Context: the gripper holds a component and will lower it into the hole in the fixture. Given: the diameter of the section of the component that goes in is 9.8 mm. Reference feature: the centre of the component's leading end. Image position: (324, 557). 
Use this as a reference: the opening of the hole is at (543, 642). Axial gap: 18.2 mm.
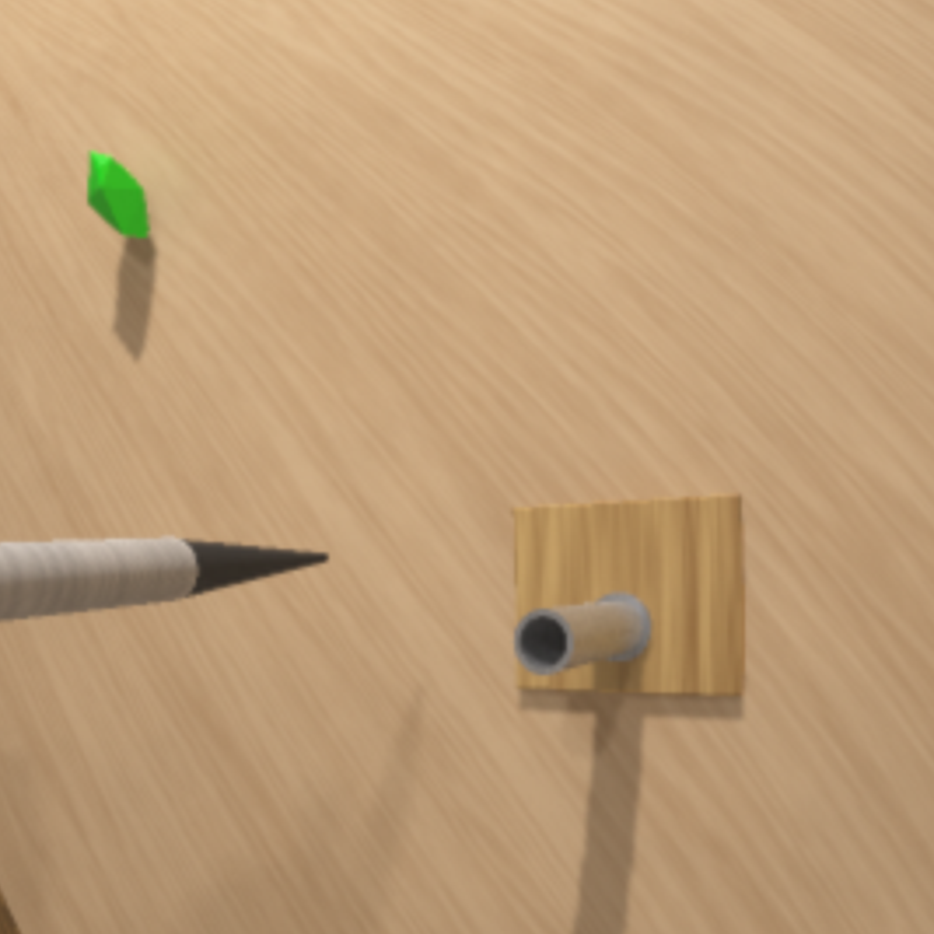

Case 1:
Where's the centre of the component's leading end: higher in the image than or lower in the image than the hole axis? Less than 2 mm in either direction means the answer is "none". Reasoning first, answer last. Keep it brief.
Tip at (324, 557), hole at (543, 642)
Gap along the axis ≈ 18.2 mm
Pushed straight in, it lands at (373, 558)
Its miss has a component of 94.0 px up in the image
Scale that way ≈ 4.76 px/mm
Offset = 94.0 / 4.76 = 19.7 mm
Final answer: Higher
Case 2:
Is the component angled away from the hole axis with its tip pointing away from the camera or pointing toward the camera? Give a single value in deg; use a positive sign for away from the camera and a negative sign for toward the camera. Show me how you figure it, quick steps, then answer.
If it were straight, the component would be seen about 37° from end-on
It's seen about 30° from end-on
Its tail end leans 37 - 30 = 7° toward the camera, so its tip points away from the camera
Final answer: 7
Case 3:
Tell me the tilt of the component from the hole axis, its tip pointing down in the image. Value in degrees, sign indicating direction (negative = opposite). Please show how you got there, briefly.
Tip at (324, 557)
50 mm back along its center line: (170, 569)
If it were straight, that would be at (142, 554)
The difference has a component of 17.3 px down in the image
At about 6.16 px/mm, that's 17.3 / 6.16 = 2.8 mm
Its tail end leans asin(2.8 / 50) = 3° that way, so its tip points up in the image
Final answer: -3
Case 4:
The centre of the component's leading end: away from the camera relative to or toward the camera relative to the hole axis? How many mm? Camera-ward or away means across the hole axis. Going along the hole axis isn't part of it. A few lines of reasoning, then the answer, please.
Tip at (324, 557), hole at (543, 642)
Gap along the axis ≈ 18.2 mm
Pushed straight in, it lands at (373, 558)
Its miss has a component of 164.7 px away from the camera
Scale that way ≈ 4.16 px/mm
Offset = 164.7 / 4.16 = 39.6 mm
Final answer: Away, 39.6 mm
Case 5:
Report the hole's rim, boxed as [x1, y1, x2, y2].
[519, 616, 567, 668]
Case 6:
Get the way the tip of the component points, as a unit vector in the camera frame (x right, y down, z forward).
[0.55, -0.04, 0.84]
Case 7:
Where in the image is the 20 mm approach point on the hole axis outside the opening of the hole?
(500, 650)
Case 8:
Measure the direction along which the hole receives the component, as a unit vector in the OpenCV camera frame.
[0.65, 0.01, 0.76]
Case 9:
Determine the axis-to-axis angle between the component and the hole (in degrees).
8°
